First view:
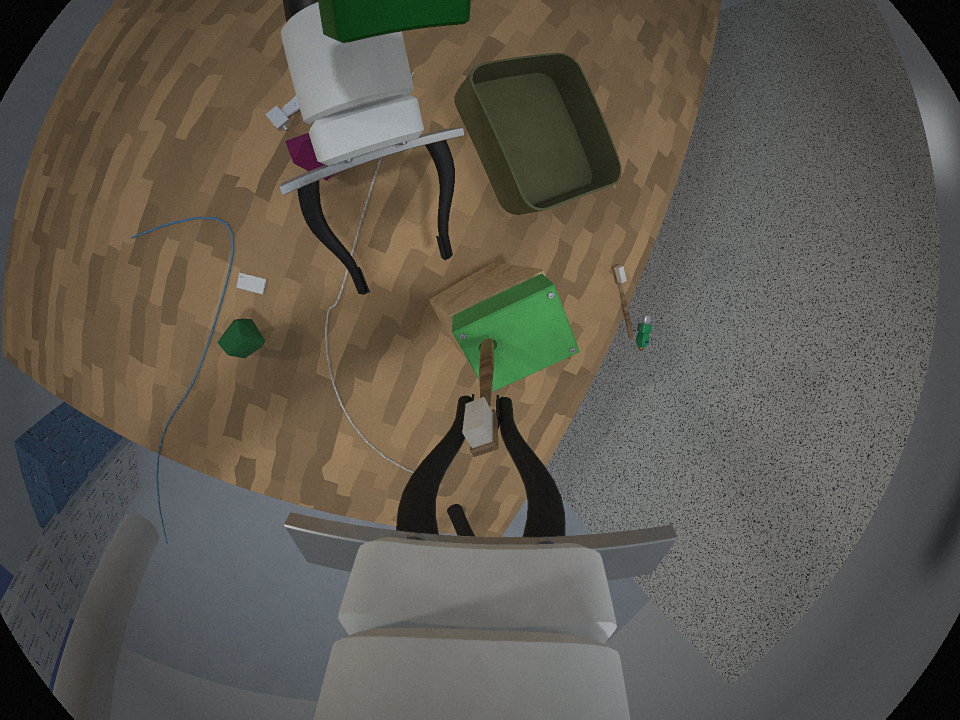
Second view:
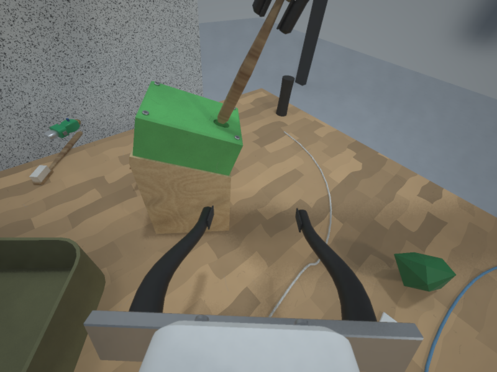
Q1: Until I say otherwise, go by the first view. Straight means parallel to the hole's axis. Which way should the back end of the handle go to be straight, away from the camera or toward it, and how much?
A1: Away from the camera, 2 degrees.

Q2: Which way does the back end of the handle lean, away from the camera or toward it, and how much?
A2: Toward the camera, 2 degrees.

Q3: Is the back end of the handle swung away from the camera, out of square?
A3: No

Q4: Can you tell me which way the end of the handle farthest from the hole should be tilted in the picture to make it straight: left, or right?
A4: Right

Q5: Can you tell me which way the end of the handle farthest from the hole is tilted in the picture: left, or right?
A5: Left

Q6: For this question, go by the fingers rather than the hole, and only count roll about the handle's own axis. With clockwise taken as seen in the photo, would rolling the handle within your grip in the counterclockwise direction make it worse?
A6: Yes

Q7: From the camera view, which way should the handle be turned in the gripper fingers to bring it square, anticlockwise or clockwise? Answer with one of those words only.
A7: clockwise

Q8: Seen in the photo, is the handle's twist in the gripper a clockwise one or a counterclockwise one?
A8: It's a counterclockwise twist.

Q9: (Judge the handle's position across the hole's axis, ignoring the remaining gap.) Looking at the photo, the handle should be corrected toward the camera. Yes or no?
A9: No

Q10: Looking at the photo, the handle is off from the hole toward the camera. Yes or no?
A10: Yes
